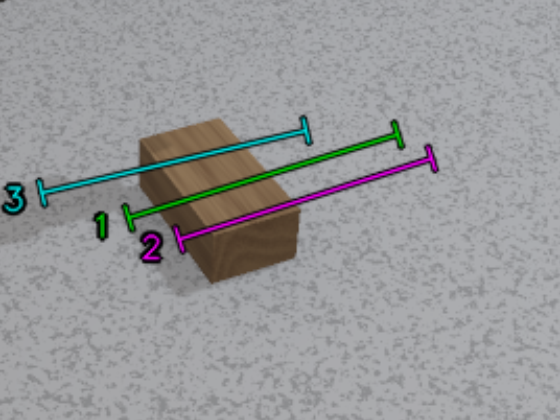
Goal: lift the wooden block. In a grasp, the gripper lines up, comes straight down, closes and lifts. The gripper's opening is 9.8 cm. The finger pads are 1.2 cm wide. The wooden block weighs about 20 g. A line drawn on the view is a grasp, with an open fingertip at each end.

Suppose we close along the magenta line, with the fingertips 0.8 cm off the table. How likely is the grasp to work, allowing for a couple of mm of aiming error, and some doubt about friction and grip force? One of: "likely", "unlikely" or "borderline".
likely
